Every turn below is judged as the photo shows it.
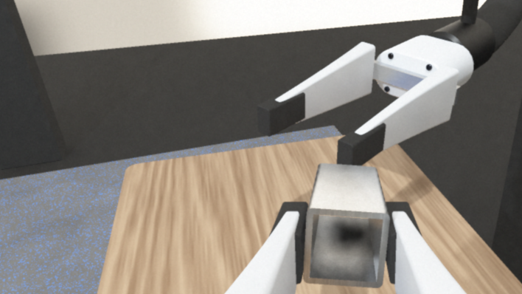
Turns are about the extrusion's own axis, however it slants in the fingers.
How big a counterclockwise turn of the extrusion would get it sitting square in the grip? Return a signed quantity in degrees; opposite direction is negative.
4
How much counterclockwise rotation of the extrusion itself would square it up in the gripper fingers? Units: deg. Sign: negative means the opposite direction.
4
